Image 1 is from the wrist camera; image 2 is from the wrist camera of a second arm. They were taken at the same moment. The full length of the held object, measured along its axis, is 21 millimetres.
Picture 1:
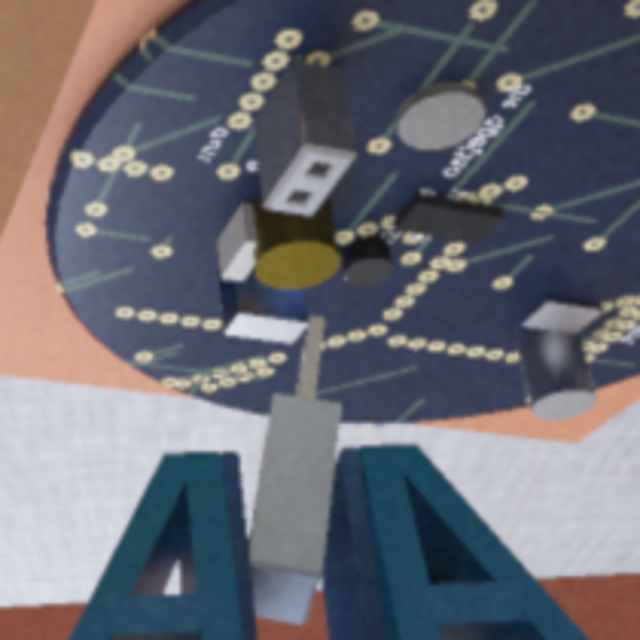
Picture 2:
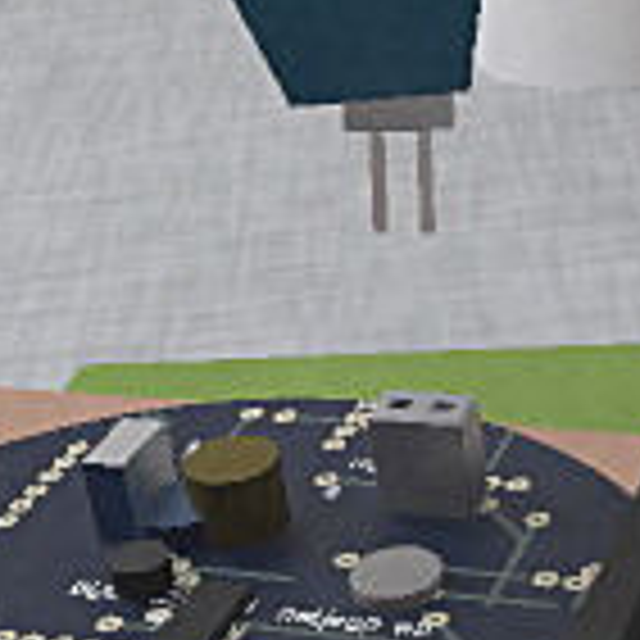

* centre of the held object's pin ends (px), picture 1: (313, 335)
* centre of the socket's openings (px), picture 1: (309, 184)
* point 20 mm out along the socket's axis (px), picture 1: (342, 412)
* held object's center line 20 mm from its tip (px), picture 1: (278, 586)
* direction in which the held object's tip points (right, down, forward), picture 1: [0.22, -0.83, 0.52]
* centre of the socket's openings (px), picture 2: (421, 403)
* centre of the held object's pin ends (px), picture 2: (404, 232)
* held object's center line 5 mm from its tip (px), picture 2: (401, 166)
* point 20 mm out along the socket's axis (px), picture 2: (389, 162)
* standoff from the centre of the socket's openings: 13.8 mm
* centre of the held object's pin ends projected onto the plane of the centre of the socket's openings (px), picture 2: (426, 395)
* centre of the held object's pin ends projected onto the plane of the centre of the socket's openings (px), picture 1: (292, 183)
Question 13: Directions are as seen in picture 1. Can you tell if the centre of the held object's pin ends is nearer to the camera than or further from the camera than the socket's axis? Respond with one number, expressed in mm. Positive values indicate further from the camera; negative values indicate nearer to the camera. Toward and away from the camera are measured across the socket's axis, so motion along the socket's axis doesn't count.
-0.6
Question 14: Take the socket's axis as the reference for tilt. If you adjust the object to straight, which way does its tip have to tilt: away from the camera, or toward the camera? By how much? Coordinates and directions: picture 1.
Toward the camera, 6.6 degrees
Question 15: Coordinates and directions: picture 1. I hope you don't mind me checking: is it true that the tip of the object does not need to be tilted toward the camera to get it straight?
No
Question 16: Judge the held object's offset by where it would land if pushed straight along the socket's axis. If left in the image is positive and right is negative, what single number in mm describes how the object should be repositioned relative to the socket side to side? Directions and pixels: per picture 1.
-1.2 mm
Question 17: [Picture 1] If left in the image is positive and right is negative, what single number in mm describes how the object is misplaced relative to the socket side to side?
+1.2 mm
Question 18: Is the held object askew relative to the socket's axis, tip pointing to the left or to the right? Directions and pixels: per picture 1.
right
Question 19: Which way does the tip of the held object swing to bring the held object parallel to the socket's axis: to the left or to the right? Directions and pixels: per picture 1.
left
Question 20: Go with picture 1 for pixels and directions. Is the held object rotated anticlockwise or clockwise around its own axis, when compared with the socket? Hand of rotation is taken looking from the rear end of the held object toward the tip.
anticlockwise
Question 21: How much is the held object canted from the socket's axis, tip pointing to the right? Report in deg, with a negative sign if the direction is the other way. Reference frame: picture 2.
-5.1
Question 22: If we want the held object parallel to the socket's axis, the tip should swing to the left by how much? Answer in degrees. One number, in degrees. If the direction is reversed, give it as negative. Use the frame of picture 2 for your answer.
-5.1
